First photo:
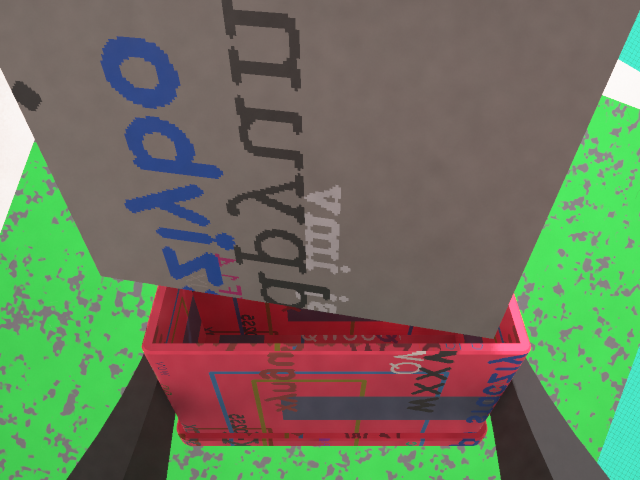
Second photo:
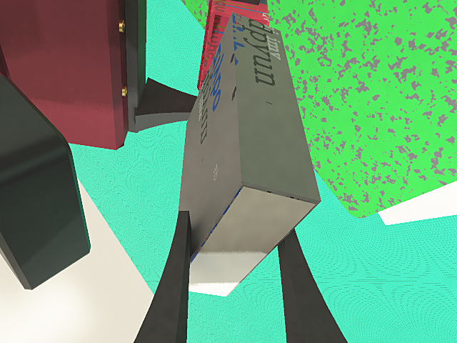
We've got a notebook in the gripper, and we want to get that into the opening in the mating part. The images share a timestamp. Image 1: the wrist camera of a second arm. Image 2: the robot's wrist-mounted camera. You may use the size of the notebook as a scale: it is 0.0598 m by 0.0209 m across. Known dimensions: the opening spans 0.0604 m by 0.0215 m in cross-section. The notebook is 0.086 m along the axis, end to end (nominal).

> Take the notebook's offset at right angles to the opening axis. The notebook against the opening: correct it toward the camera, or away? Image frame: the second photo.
away

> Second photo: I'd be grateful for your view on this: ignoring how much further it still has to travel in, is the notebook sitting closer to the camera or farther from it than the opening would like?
closer

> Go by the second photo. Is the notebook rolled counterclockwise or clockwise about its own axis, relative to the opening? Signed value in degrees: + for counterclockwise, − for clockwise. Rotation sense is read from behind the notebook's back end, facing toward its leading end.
-11

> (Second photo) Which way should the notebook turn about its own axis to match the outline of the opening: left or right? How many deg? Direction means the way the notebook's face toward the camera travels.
11° left

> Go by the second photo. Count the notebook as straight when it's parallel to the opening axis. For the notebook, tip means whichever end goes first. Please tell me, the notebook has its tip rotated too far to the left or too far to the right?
Too far to the left.

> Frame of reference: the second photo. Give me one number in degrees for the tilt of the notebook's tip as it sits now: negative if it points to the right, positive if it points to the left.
+3°

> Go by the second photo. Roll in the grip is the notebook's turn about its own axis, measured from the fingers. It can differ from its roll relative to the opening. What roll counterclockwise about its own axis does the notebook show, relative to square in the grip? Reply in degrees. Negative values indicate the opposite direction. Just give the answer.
-22
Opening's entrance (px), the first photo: [334, 290]
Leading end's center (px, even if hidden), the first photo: [301, 257]
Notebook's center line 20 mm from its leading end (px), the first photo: [297, 156]
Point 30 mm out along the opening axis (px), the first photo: [340, 155]
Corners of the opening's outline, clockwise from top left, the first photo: [177, 245], [489, 245], [520, 343], [151, 343]
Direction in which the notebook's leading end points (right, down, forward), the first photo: [0.00, 0.70, 0.71]
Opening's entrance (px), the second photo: [227, 80]
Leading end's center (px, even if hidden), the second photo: [228, 81]
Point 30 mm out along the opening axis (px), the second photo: [224, 120]
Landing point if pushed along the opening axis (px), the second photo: [228, 70]
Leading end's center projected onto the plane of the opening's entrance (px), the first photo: [302, 291]
